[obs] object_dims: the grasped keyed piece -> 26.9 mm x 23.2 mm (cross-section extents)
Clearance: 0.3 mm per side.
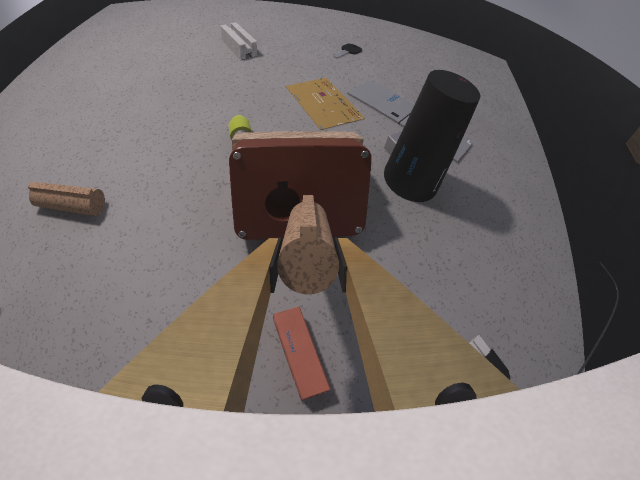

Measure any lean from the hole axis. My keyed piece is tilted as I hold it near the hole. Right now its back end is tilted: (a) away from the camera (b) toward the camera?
b
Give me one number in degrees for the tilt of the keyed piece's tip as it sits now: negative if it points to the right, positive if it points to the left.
-4.2°
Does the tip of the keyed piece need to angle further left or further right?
Further left
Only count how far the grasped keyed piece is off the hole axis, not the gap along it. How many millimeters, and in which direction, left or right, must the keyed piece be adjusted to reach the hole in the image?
14.0 mm, left
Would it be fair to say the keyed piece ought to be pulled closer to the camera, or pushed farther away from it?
pulled
